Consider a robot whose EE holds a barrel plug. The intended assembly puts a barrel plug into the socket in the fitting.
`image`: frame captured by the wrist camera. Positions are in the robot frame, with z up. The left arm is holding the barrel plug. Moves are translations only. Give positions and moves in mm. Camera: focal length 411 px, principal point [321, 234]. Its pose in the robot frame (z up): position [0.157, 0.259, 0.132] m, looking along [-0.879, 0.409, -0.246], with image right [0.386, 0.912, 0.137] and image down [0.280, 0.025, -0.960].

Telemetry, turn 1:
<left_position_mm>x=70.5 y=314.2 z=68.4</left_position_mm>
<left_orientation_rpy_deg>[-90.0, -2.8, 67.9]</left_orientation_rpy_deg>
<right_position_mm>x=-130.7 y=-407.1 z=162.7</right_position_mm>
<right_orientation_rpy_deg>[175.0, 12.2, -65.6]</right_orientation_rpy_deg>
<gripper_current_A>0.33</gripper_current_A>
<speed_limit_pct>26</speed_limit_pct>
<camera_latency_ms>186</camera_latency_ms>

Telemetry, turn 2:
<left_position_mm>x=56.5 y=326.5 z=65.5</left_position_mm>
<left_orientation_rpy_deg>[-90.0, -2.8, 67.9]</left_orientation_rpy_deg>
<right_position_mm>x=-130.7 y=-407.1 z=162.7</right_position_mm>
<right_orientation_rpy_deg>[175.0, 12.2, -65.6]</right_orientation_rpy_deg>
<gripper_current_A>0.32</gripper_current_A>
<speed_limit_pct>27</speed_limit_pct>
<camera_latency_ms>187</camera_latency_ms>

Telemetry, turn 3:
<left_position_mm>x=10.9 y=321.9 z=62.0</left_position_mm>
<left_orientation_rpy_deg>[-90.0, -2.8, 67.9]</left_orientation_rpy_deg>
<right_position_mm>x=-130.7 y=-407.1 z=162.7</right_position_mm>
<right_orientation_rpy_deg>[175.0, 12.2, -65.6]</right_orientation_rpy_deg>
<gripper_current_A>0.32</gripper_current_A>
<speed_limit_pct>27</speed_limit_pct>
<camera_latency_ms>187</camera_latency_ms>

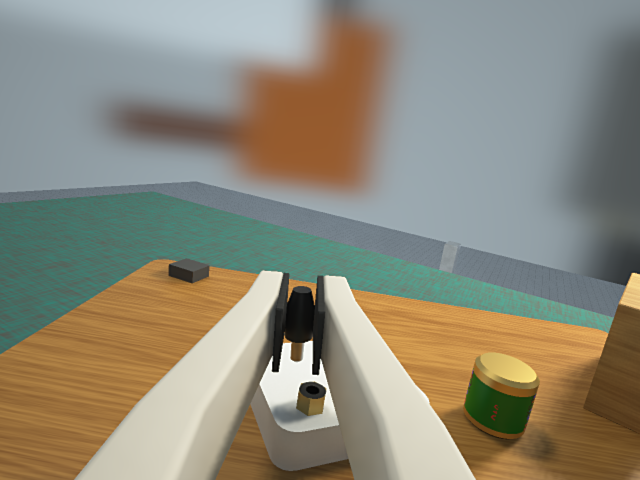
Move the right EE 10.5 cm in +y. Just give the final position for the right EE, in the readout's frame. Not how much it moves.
x=-130.7 y=-302.1 z=162.7

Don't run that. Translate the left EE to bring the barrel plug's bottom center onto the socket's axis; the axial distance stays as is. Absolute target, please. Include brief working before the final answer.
Now at x=10.9 y=321.9 z=62.0
Move by x=6.7 y=6.3 z=0.0
x: 10.9 + 6.7 = 17.6
y: 321.9 + 6.3 = 328.2
z: 62.0 + 0.0 = 62.0
=> x=17.6 y=328.2 z=62.0
